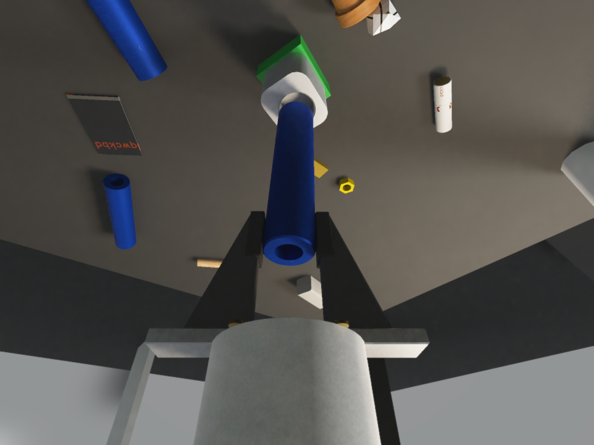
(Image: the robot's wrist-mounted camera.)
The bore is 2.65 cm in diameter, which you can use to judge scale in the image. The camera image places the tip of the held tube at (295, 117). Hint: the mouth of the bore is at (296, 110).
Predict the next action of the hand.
Shift the held tube 1 mm right and 1 mm toward the camera. Then slide it straight in.
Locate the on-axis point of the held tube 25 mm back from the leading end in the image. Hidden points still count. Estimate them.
(294, 137)
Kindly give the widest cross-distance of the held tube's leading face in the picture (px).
35
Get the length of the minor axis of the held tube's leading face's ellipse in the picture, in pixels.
32
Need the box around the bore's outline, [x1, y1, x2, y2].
[279, 93, 314, 125]
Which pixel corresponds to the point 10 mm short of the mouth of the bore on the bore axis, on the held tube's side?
(296, 117)
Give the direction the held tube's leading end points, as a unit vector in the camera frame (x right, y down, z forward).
[0.03, -0.77, 0.64]
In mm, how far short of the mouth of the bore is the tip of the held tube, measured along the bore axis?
9 mm
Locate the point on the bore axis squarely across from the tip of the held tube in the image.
(296, 116)
